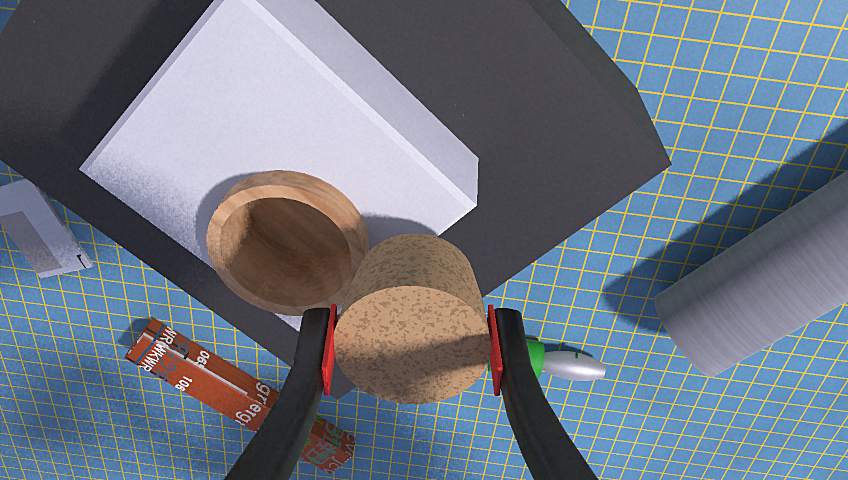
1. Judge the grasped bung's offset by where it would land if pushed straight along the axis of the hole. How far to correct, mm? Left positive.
31.9 mm
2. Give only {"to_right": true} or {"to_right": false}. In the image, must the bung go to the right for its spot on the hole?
{"to_right": false}
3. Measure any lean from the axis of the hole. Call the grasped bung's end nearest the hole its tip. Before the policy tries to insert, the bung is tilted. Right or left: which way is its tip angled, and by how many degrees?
Left, 3 degrees
